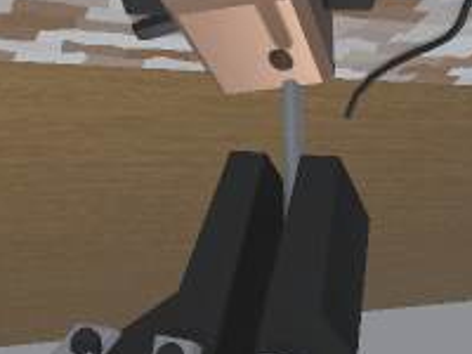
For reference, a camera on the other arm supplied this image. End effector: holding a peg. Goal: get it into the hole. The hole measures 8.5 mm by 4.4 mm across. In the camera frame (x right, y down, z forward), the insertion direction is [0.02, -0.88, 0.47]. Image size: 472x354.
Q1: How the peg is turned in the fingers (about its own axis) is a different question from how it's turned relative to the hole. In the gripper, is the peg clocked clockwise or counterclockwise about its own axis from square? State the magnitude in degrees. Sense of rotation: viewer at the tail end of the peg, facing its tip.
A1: 8 degrees clockwise
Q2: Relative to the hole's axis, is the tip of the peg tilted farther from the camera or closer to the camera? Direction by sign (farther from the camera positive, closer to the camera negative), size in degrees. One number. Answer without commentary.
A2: 0
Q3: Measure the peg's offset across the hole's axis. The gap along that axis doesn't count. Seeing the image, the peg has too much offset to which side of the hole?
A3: The right
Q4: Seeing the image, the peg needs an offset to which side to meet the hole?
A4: The left
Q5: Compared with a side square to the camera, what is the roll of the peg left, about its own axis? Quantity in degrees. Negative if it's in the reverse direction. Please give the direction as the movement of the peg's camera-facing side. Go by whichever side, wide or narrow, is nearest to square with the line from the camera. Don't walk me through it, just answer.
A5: 9
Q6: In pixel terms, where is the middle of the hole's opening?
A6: (280, 60)
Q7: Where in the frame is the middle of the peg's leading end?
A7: (292, 87)
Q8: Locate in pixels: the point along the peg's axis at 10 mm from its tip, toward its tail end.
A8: (293, 135)
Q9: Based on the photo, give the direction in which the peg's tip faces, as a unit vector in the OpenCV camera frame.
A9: [0.02, -0.88, 0.47]
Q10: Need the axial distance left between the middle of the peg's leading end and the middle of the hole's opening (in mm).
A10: 6.0
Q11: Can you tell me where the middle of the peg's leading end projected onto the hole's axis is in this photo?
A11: (281, 87)
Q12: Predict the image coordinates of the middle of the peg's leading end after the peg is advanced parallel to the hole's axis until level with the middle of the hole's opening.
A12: (291, 60)
